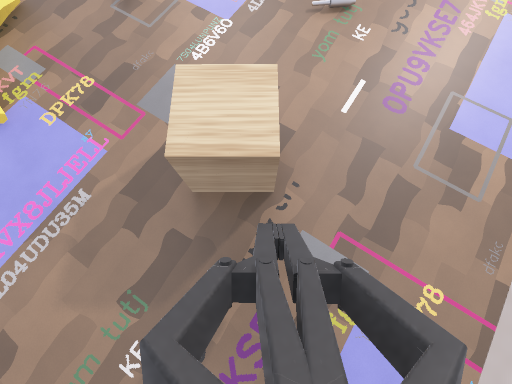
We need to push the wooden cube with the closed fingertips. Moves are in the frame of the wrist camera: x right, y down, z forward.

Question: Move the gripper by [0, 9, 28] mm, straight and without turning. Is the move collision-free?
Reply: Yes.
